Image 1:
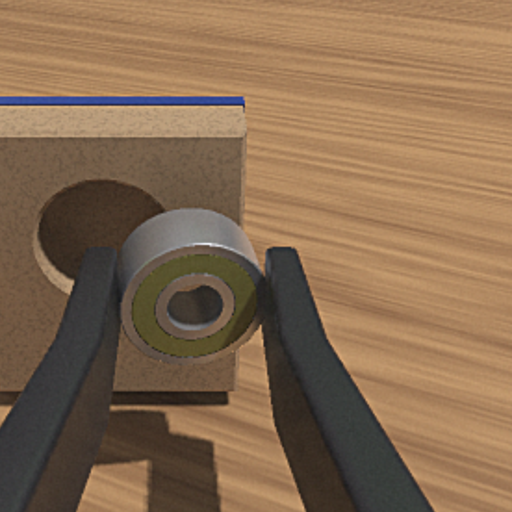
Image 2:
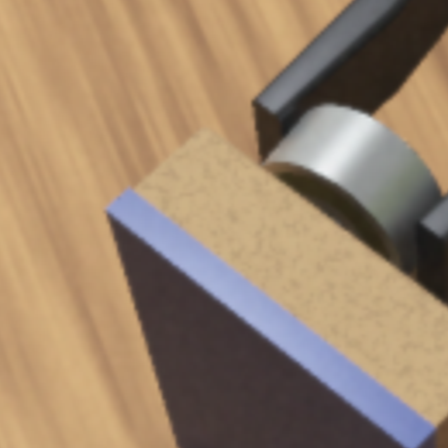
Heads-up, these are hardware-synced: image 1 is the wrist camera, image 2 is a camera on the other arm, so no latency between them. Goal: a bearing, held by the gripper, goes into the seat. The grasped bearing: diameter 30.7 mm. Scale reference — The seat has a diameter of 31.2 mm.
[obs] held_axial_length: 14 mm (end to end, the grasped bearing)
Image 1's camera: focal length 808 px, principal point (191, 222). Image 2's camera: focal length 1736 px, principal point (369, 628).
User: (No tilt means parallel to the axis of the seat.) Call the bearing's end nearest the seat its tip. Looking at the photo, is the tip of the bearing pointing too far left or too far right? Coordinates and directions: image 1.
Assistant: It's pointing too far left.

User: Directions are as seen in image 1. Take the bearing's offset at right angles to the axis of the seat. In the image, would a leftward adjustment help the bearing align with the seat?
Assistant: Yes
